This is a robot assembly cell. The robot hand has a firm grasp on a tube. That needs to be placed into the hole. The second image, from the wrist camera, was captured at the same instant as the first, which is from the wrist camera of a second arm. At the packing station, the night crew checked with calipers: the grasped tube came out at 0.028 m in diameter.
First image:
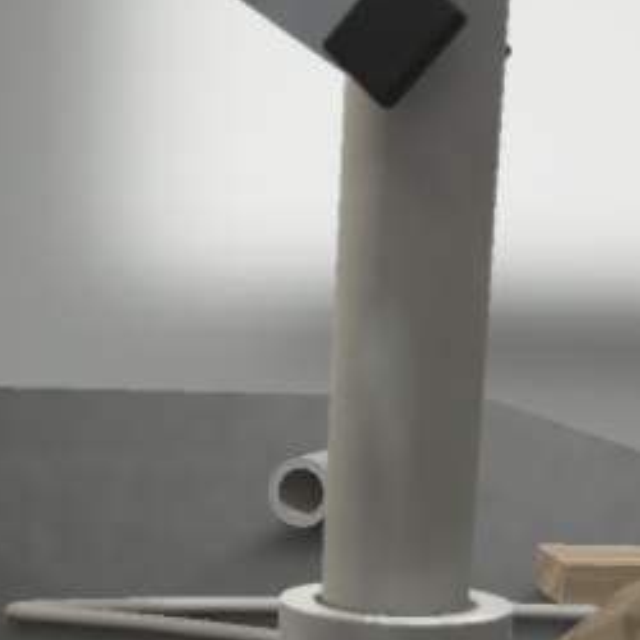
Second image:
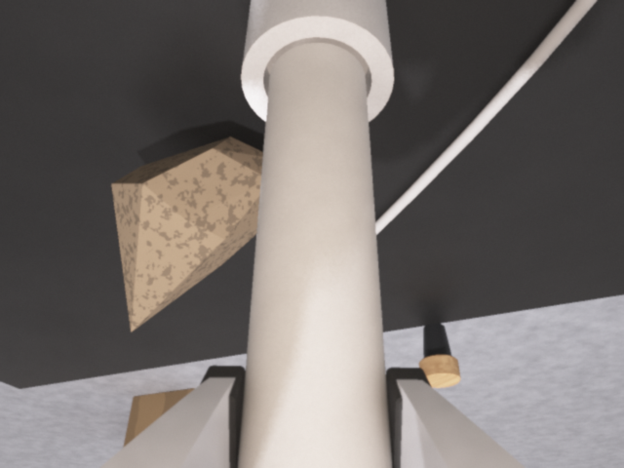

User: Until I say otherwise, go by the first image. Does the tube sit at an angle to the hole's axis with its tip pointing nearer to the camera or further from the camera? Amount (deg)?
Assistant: 0 deg
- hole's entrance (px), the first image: (395, 601)
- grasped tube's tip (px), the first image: (394, 600)
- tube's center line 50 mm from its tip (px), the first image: (409, 330)
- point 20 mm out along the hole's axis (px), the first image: (401, 495)
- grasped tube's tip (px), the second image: (317, 83)
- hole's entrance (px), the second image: (317, 83)
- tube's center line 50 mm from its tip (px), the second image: (316, 223)
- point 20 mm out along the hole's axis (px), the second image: (316, 133)
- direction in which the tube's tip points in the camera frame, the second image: [0.01, -0.82, 0.57]
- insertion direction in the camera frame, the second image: [0.01, -0.82, 0.57]
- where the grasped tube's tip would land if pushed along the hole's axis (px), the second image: (317, 83)
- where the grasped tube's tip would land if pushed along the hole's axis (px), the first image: (394, 600)

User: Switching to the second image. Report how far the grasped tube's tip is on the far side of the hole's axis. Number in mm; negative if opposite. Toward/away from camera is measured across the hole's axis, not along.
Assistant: -0.2
